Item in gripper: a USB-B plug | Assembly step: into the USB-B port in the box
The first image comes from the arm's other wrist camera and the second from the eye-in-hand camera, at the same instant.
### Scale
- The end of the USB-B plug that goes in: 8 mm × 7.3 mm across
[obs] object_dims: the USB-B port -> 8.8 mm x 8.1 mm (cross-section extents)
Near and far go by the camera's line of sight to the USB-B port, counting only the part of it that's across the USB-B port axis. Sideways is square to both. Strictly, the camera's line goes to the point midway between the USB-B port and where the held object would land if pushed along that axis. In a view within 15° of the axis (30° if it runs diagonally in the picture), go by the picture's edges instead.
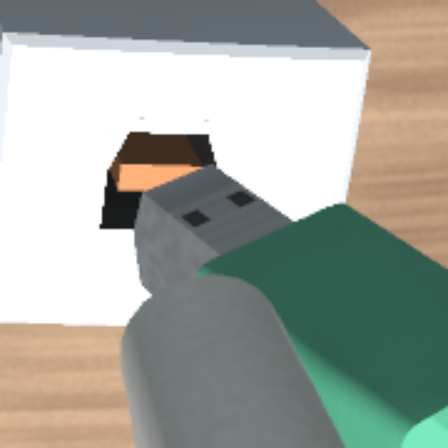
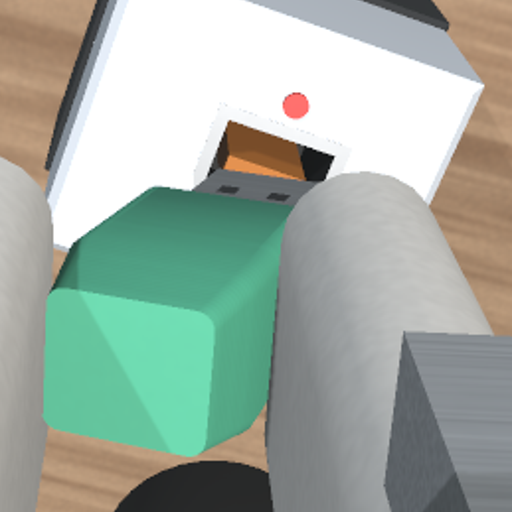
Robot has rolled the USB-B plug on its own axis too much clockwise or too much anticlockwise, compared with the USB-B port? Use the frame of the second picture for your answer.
anticlockwise
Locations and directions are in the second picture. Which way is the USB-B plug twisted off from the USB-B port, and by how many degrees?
Counterclockwise, 16.6°
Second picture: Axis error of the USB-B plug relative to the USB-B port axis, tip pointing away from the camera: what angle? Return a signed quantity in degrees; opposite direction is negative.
9.9
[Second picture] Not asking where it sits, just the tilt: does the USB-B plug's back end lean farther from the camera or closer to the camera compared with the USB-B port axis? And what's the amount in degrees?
9.9 degrees closer
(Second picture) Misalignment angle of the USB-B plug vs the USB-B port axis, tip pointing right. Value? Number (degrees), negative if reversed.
16.2
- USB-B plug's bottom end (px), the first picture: [182, 220]
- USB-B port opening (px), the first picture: [162, 182]
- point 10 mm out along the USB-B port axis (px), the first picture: [188, 238]
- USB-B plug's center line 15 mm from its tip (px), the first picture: [302, 316]
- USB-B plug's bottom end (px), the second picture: [268, 223]
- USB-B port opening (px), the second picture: [263, 184]
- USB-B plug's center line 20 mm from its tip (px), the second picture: [188, 307]
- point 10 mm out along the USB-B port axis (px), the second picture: [271, 232]
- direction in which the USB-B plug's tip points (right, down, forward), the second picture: [0.31, -0.26, 0.92]
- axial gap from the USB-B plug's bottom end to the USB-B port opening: 7.6 mm
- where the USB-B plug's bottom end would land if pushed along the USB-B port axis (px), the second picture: [262, 187]
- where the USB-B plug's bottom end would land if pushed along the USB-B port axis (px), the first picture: [162, 179]
